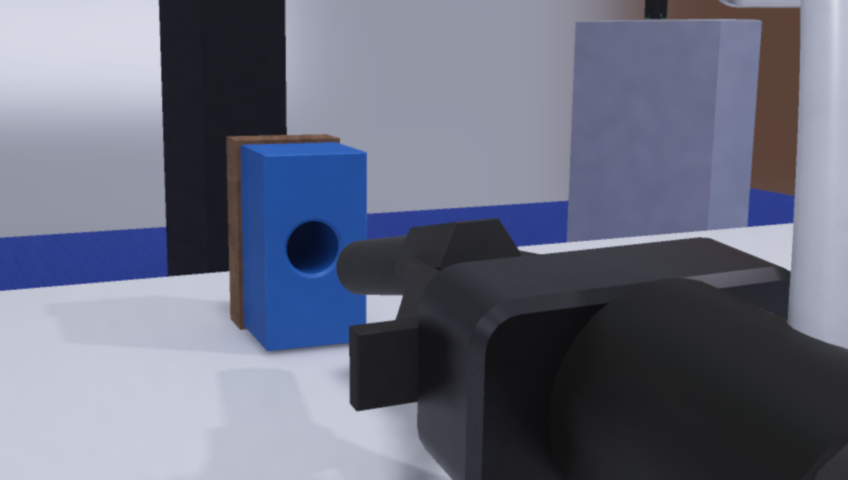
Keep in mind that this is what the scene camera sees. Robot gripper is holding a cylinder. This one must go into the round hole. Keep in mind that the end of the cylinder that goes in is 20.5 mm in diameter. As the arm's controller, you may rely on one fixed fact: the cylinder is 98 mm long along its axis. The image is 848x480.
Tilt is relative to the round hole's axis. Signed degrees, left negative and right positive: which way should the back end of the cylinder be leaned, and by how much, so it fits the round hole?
-2.9°
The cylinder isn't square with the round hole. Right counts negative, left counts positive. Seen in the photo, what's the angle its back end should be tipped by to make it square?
2.9°
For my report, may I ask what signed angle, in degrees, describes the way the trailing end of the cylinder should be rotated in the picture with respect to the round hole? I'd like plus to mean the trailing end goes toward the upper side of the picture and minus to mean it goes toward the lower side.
-12.5°
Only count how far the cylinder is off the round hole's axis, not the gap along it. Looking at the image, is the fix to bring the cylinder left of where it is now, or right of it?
The fix is to bring it left.
